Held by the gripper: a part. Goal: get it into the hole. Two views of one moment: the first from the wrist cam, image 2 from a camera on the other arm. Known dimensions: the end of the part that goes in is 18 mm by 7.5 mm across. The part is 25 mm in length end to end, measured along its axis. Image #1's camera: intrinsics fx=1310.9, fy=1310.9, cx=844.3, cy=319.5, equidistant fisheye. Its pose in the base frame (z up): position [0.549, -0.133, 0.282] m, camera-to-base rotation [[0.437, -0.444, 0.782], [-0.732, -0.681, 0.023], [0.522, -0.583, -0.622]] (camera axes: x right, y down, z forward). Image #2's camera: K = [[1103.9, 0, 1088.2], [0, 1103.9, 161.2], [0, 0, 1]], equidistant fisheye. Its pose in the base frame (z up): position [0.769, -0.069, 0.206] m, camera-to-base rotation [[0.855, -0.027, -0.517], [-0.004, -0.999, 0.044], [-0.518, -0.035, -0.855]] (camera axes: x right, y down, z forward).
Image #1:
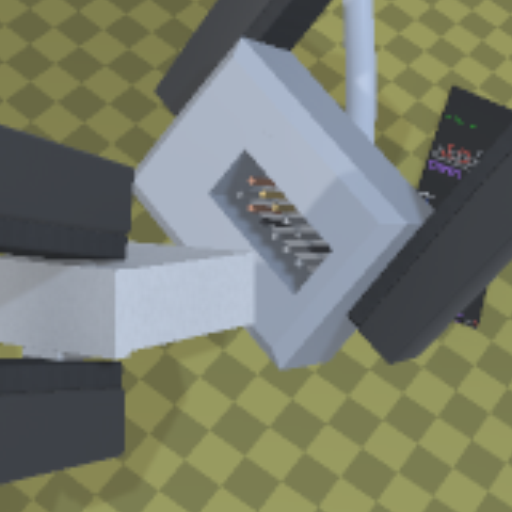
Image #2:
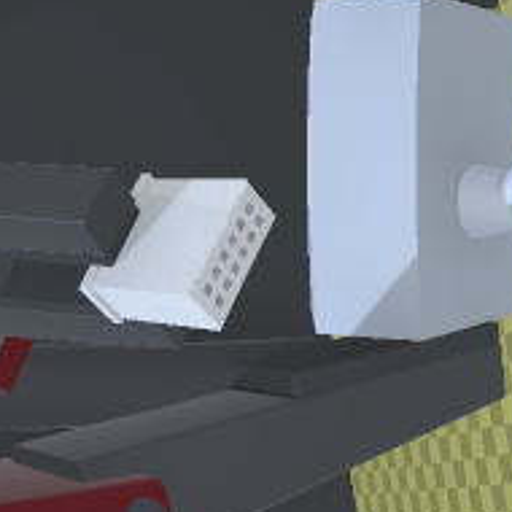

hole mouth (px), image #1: (268, 221)
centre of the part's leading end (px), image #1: (189, 281)
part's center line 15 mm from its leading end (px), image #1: (102, 295)
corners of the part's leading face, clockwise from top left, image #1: (127, 241), (256, 252), (255, 323), (127, 308)
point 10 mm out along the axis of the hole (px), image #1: (228, 219)
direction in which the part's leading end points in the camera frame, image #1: [0.14, -0.12, 0.98]
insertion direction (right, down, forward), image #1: [0.07, -0.05, 1.00]
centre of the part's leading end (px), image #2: (233, 254)
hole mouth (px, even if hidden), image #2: (361, 199)
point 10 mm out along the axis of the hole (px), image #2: (297, 198)
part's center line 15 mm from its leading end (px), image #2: (165, 249)
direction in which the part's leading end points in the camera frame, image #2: [1.00, 0.00, -0.06]
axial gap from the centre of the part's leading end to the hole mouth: 0.0238 m
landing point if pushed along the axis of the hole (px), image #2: (376, 260)
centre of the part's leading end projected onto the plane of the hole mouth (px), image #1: (290, 277)

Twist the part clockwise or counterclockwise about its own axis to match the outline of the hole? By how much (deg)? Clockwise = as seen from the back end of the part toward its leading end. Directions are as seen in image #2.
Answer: 41 deg clockwise

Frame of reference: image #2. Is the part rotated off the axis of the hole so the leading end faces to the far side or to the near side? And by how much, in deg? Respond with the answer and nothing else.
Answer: 6 deg to the near side

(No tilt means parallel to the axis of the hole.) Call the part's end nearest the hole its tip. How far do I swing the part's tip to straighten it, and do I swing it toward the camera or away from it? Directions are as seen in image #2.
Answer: 6°, away from the camera

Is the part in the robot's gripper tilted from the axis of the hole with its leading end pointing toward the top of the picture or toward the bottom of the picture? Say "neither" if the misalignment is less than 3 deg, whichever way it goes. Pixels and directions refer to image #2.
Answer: neither

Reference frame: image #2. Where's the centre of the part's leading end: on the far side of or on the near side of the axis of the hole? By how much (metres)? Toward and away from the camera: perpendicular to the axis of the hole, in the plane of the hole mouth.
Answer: 0.0033 m to the far side

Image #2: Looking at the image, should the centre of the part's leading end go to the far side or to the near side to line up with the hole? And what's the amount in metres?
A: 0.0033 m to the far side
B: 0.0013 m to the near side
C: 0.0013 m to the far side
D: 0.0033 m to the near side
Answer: D

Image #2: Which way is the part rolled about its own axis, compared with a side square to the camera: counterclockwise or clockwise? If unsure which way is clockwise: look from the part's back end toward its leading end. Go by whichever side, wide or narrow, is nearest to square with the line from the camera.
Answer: counterclockwise

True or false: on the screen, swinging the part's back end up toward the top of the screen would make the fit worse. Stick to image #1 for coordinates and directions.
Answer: False

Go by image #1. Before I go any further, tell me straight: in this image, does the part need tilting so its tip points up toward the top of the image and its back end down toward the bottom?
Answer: No

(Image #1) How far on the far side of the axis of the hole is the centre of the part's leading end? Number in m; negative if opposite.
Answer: -0.0032

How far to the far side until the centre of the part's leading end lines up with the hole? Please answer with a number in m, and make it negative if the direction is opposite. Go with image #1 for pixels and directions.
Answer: 0.0032
